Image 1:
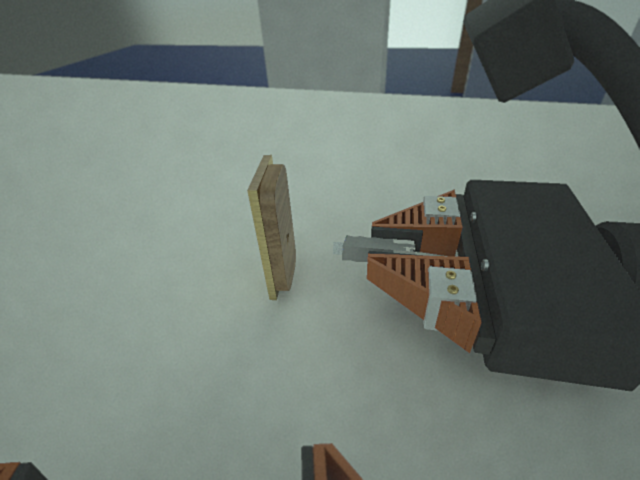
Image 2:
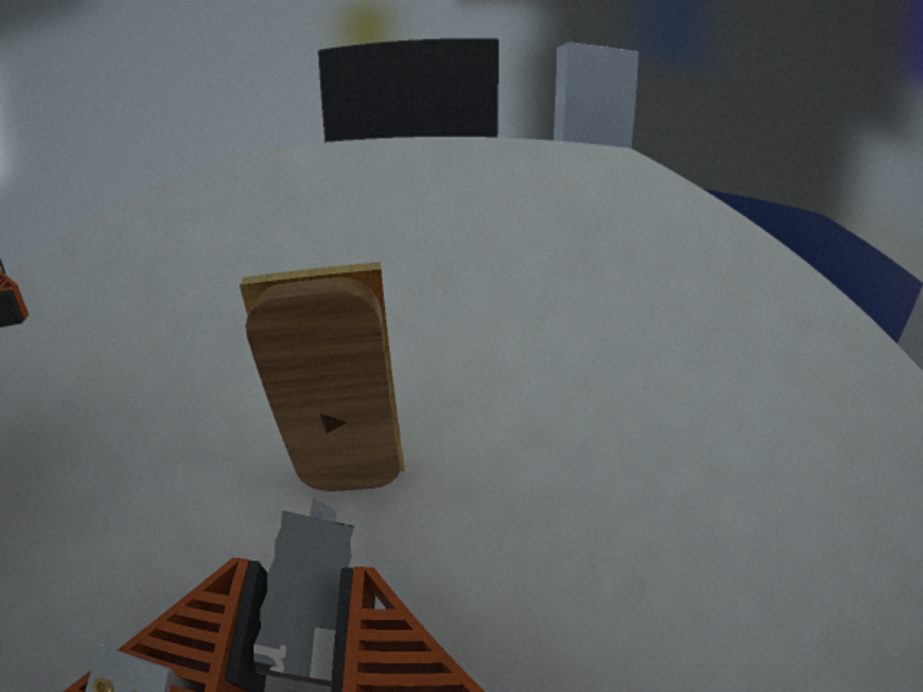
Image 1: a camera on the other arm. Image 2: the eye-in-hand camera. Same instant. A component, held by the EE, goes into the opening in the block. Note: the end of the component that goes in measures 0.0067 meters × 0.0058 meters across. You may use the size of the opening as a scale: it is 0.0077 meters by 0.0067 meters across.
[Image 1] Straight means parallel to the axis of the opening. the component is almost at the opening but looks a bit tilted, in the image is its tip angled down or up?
its tip is angled up.

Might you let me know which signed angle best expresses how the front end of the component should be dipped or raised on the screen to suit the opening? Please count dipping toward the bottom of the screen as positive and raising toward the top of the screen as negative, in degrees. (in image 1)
+3°

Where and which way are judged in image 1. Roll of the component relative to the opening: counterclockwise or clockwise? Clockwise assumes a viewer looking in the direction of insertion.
Clockwise

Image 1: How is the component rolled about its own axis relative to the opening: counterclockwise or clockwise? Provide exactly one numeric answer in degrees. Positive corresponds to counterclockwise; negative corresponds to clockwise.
-19

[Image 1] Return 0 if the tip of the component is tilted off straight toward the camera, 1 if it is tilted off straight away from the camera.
1

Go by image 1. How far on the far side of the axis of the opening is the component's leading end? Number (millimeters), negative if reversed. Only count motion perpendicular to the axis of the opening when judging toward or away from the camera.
0
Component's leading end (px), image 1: [333, 246]
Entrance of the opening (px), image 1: [287, 238]
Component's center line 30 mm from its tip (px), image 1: [394, 251]
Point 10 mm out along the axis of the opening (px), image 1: [307, 238]
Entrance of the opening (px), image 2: [331, 423]
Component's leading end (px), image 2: [320, 507]
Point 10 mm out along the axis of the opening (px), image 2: [329, 452]
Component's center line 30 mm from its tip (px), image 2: [300, 632]
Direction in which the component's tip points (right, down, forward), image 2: [-0.05, -0.55, 0.83]
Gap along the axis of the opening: 24 mm
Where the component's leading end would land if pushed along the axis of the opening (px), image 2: [325, 432]
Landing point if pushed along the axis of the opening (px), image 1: [287, 245]
